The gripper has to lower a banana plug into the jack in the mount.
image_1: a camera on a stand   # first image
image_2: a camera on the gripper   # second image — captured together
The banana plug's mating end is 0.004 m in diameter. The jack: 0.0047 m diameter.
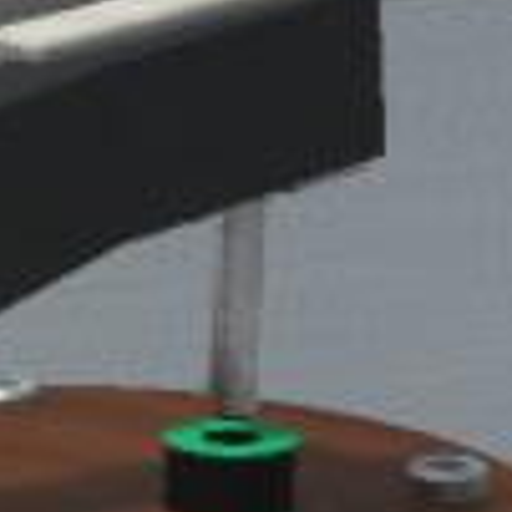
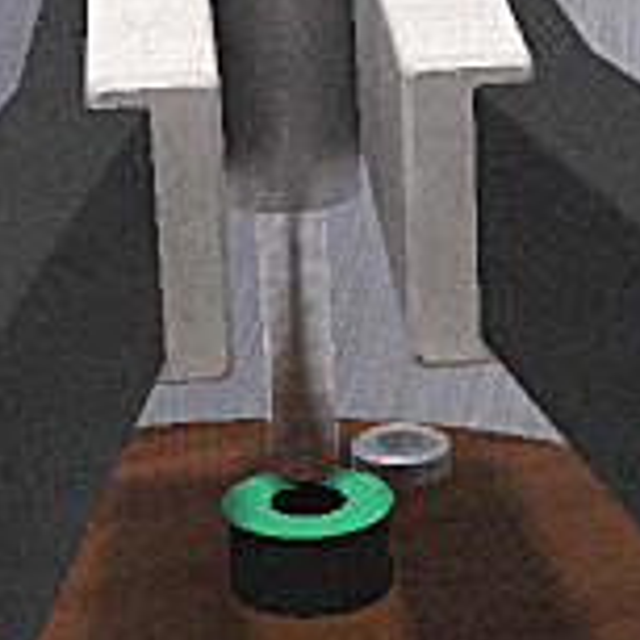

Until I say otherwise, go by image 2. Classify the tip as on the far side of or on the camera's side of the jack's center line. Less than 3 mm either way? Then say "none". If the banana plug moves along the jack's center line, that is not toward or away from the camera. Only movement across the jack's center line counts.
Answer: none
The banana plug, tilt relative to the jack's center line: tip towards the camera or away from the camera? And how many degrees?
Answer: 0°
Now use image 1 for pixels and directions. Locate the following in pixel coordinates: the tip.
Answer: (231, 416)
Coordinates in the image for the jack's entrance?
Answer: (231, 438)
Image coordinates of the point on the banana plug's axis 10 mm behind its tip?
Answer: (236, 287)
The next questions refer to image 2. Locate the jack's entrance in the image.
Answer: (307, 501)
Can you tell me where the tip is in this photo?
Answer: (305, 476)
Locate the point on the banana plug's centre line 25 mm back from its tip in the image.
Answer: (283, 75)
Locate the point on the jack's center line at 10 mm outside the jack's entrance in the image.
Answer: (299, 345)
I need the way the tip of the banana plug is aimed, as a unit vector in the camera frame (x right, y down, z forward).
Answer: [0.06, 0.98, 0.21]
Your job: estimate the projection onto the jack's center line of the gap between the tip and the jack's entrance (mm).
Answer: 1.6 mm
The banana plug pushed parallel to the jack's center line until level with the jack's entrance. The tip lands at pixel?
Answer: (306, 501)
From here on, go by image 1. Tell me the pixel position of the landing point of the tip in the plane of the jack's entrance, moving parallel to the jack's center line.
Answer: (230, 437)
